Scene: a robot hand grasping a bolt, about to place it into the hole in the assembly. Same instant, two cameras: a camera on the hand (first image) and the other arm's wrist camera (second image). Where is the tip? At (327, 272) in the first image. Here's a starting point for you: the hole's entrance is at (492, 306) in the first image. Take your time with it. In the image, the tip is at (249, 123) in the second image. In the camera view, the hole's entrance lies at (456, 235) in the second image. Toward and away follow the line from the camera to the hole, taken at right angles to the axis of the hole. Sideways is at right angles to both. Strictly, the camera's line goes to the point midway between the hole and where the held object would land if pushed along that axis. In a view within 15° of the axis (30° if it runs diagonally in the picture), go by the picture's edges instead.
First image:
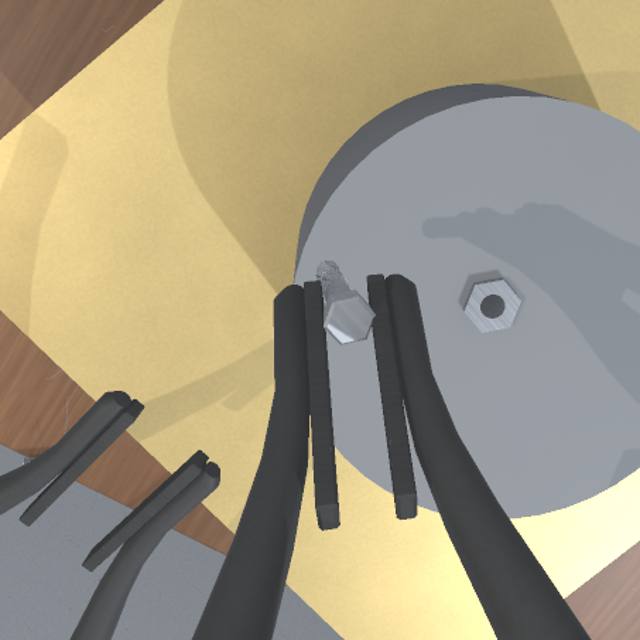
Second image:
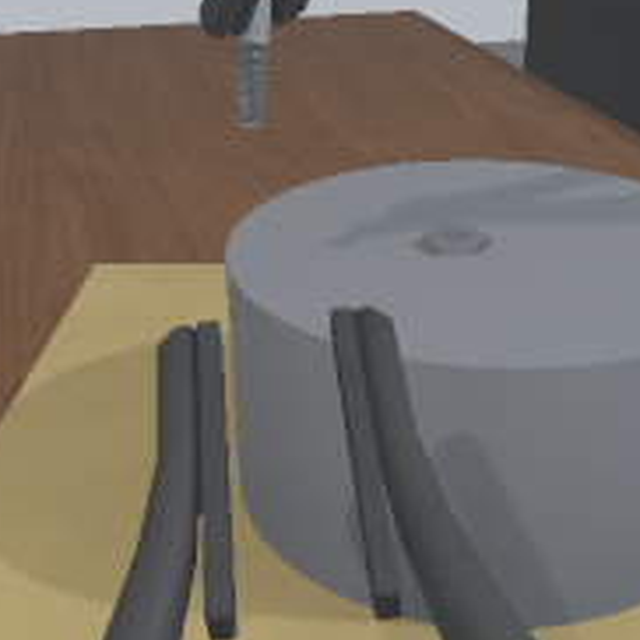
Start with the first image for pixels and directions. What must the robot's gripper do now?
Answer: Tilt the bolt's tail end 6° left and 4° closer to the camera, pivoting on its tip. Move the bolt 24.5 mm right and 24.2 mm farther from the camera. Then push it straight in.
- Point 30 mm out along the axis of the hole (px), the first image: (529, 363)
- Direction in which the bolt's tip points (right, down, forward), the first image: [-0.25, -0.27, 0.93]
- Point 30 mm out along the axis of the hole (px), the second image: (461, 51)
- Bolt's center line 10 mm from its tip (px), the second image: (253, 52)
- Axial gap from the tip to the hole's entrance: 23.2 mm
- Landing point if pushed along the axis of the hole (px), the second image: (257, 274)
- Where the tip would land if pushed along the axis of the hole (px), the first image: (326, 238)
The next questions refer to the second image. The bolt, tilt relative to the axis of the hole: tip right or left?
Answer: Left
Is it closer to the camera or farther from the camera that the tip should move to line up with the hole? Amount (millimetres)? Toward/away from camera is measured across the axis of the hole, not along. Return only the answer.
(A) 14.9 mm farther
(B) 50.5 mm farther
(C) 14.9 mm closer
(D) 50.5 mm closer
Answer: A
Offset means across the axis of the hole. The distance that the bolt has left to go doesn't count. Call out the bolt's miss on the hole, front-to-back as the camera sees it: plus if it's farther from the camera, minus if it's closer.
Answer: -14.9 mm
